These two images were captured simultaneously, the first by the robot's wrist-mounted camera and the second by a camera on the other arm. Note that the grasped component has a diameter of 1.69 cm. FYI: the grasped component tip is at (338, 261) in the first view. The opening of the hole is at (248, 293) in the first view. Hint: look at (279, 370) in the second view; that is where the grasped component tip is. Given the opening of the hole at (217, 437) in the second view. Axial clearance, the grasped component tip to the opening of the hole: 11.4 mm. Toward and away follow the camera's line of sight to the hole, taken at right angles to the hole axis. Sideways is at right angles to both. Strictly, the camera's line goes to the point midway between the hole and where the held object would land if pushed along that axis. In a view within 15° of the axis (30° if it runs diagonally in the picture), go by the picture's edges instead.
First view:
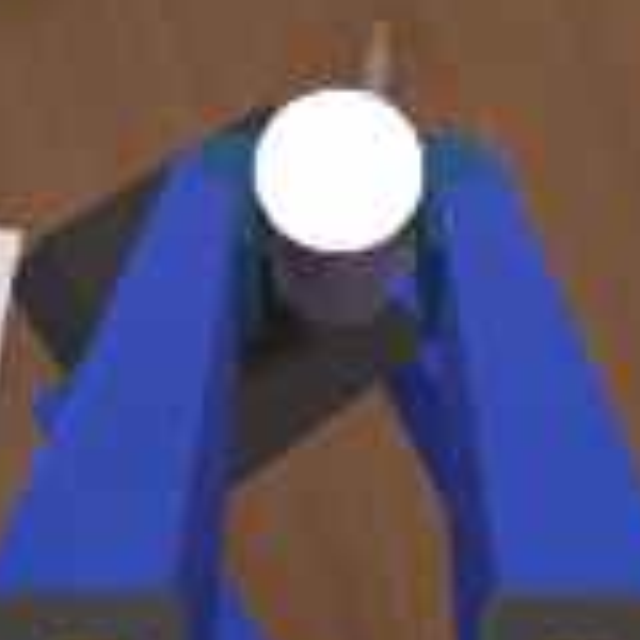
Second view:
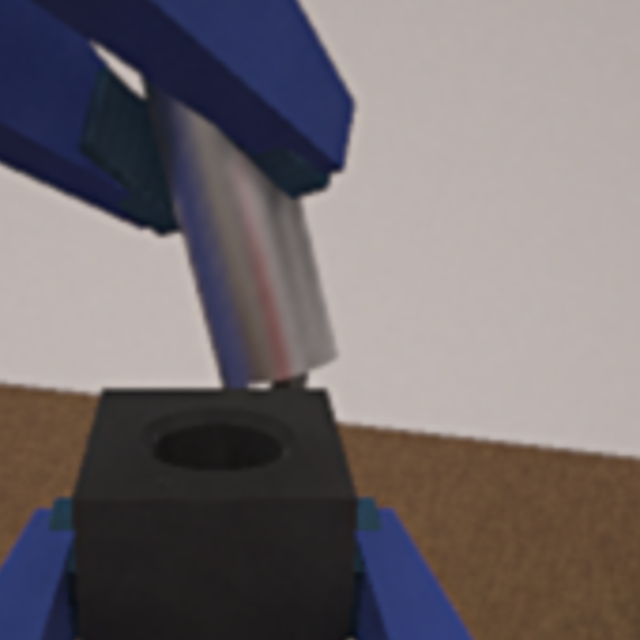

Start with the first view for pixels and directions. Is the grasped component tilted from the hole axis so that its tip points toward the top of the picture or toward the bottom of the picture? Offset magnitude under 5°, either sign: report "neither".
Down
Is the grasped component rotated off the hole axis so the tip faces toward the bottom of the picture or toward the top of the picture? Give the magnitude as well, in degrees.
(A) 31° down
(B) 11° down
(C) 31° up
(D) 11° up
B
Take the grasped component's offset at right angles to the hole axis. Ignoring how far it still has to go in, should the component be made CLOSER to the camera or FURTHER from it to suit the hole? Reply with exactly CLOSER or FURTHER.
CLOSER
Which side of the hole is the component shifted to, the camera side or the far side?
The far side, 8.8 mm.
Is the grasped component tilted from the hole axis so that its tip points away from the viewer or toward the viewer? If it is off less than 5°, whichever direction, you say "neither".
Away
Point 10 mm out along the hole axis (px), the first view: (270, 280)
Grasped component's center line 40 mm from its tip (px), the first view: (339, 174)
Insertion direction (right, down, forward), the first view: [-0.34, 0.28, 0.90]
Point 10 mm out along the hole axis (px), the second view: (217, 372)
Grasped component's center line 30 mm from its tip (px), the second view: (224, 150)
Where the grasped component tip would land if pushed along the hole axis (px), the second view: (277, 445)
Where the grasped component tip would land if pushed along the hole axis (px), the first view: (310, 277)
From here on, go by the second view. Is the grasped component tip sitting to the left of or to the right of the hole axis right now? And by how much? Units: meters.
Right, 0.0088 m
